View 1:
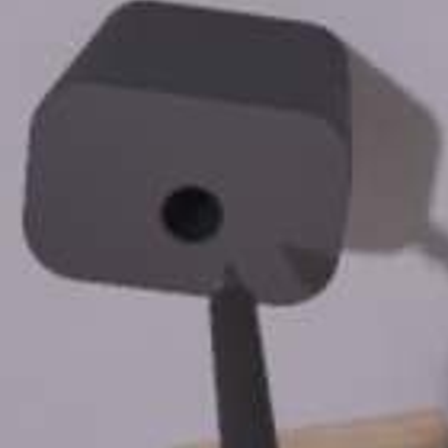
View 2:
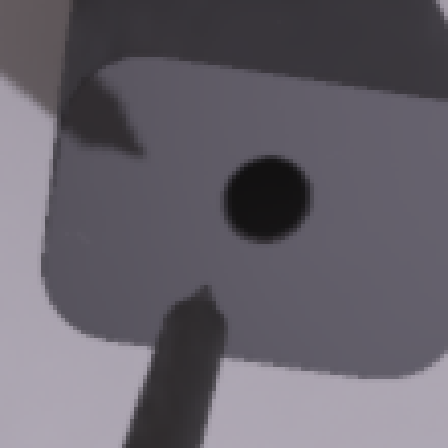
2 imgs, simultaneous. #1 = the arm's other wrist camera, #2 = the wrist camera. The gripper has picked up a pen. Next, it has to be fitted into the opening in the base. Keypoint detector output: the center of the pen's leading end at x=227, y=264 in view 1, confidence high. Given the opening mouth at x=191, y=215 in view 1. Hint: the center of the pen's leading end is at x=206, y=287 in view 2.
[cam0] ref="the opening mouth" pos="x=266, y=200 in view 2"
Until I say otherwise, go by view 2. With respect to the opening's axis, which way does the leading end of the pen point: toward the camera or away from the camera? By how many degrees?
5° away

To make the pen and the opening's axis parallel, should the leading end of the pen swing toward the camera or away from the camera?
Toward
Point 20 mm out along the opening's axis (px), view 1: x=179, y=257
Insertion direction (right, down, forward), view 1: [-0.03, -0.30, 0.95]
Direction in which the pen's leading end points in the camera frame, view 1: [-0.16, -0.36, 0.92]
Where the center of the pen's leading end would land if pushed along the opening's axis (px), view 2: x=199, y=207
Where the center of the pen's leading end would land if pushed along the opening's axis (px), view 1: x=238, y=210

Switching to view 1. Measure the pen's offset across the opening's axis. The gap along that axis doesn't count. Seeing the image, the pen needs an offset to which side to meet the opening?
The left

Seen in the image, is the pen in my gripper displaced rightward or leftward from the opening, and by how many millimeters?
Rightward, 8.1 mm
